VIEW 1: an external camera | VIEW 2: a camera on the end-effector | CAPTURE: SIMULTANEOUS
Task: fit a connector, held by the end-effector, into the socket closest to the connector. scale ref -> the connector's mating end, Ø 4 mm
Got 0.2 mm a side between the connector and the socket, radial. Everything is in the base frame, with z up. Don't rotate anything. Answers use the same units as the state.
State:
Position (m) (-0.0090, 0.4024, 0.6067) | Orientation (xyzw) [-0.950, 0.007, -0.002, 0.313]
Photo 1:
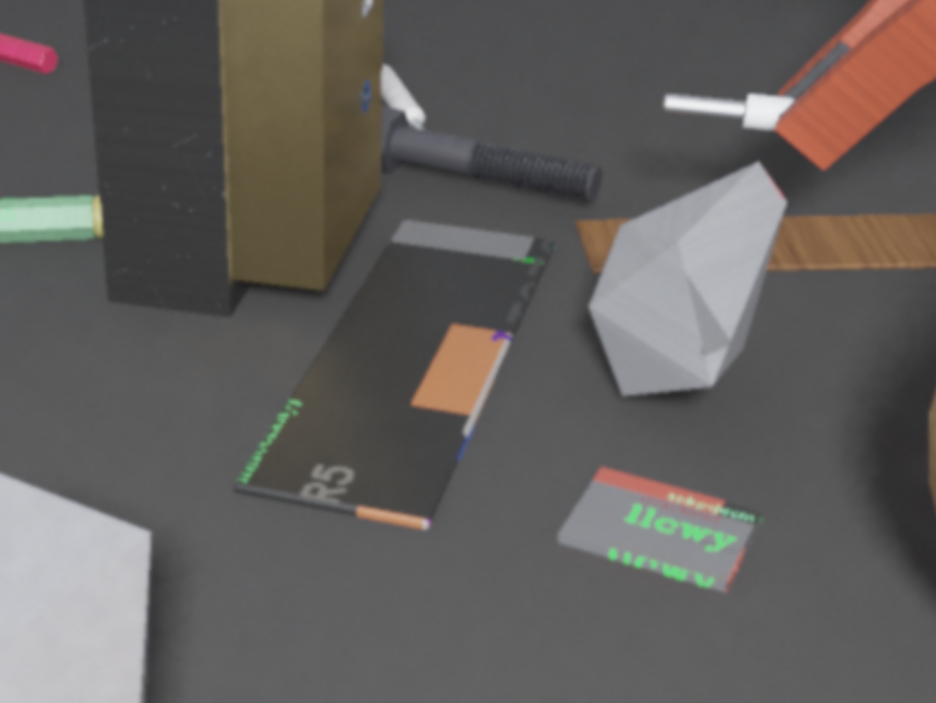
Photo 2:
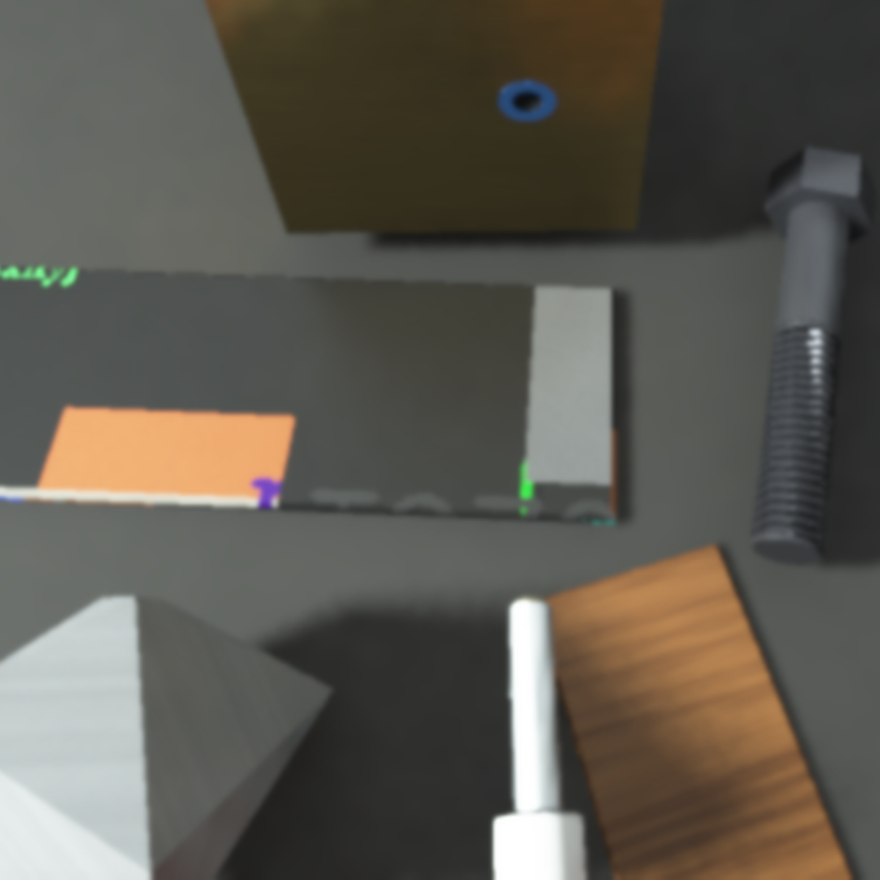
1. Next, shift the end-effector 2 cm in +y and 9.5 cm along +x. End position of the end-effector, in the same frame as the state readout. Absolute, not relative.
(0.0860, 0.4224, 0.6067)
